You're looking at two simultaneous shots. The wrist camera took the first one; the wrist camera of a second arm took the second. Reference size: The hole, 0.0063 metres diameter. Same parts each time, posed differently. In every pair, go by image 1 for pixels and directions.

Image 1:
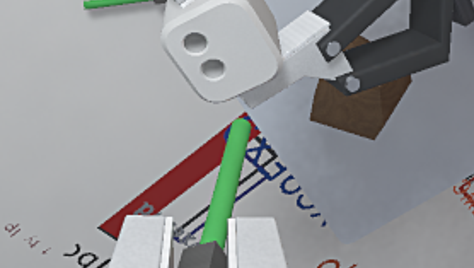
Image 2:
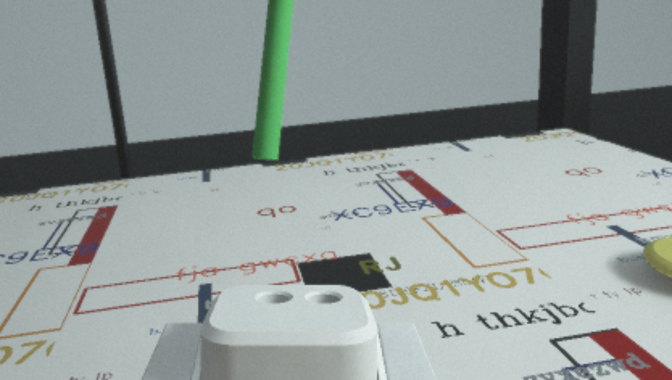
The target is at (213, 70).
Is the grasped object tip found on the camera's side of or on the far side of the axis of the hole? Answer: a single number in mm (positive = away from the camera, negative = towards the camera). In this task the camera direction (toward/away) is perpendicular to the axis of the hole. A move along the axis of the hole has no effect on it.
-2
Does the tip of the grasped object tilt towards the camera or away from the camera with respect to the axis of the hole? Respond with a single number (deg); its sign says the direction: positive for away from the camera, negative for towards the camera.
0
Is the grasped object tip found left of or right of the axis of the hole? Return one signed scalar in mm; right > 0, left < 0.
7
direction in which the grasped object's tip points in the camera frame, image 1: [0.18, -0.48, 0.86]
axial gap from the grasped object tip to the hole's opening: 27 mm

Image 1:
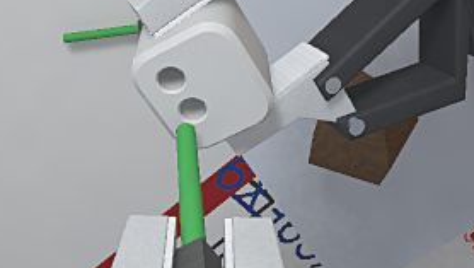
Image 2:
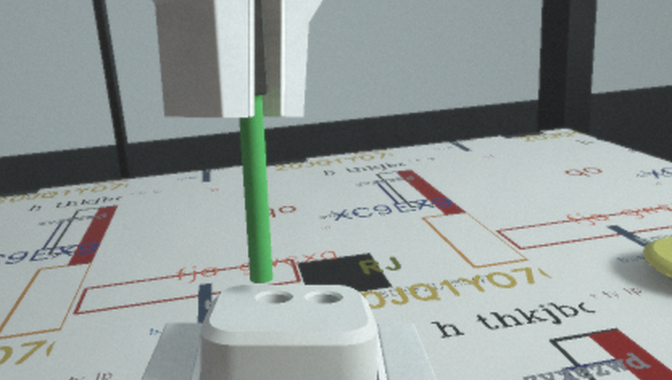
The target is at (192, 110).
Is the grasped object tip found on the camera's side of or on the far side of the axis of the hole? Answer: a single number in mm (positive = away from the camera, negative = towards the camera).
4
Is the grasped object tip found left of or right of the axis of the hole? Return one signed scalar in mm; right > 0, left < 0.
-1
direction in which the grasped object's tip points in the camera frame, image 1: [-0.10, -0.44, 0.89]
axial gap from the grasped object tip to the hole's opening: 2 mm

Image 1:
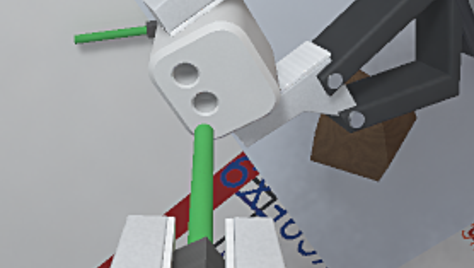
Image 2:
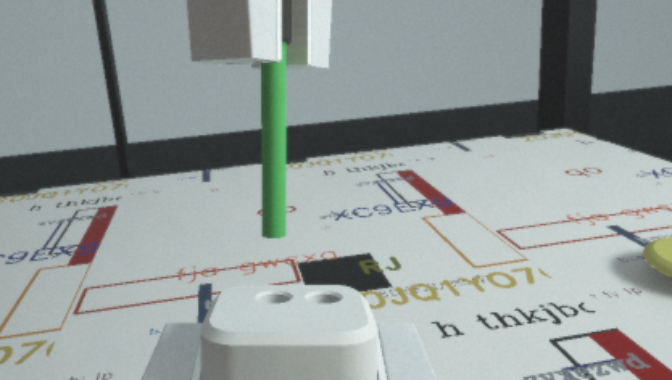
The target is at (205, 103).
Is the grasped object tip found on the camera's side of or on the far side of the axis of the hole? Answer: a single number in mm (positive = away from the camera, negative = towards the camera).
0
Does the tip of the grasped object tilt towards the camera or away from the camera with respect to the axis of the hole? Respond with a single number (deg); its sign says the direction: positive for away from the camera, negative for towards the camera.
0
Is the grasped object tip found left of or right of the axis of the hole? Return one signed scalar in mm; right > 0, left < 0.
0
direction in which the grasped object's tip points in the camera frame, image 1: [-0.01, -0.43, 0.90]
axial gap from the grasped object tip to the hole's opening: 12 mm

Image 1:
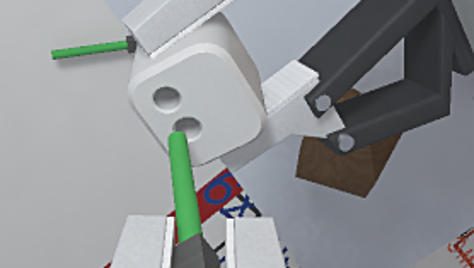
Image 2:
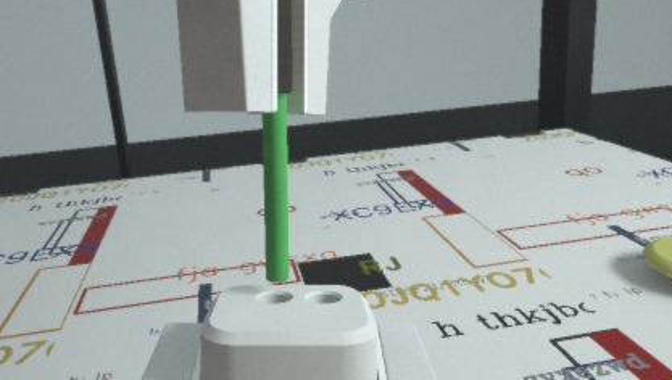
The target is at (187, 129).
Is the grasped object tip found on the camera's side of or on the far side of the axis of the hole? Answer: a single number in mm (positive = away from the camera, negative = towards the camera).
1
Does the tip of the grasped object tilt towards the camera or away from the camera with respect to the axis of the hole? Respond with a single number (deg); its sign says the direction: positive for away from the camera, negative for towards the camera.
3
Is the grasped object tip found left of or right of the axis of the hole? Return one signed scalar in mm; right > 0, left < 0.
-2
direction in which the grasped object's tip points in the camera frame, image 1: [-0.14, -0.37, 0.92]
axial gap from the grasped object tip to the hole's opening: 3 mm

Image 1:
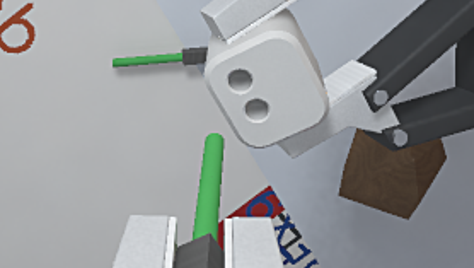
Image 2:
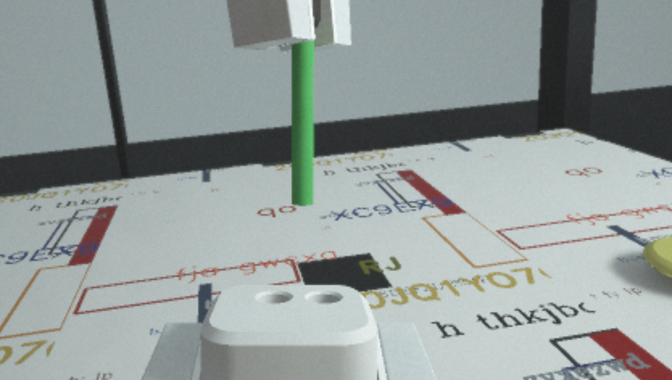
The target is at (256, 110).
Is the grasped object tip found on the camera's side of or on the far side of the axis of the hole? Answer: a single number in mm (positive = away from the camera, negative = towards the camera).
-1
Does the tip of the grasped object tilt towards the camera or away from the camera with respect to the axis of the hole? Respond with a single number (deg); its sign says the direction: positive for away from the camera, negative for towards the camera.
0
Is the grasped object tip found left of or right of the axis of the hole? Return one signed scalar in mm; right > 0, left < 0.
-10
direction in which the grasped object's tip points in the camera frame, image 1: [0.04, -0.35, 0.93]
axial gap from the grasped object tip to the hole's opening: 17 mm
